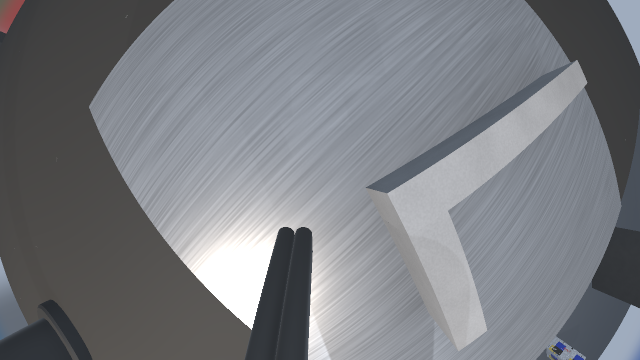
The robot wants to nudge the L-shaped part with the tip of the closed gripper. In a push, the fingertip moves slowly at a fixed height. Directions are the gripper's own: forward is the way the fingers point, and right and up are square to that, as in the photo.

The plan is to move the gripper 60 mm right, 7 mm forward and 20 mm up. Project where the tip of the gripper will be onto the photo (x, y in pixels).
(446, 182)

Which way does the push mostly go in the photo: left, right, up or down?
right

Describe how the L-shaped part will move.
It slides along with almost no turn.

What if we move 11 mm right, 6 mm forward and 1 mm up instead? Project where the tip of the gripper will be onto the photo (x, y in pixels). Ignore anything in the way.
(324, 230)

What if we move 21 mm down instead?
(299, 281)
